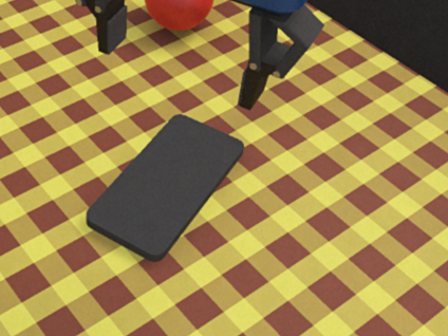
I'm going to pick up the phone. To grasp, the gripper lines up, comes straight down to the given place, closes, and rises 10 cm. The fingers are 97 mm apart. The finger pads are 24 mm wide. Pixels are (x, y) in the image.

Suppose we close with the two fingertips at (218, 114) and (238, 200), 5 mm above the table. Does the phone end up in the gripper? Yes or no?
No
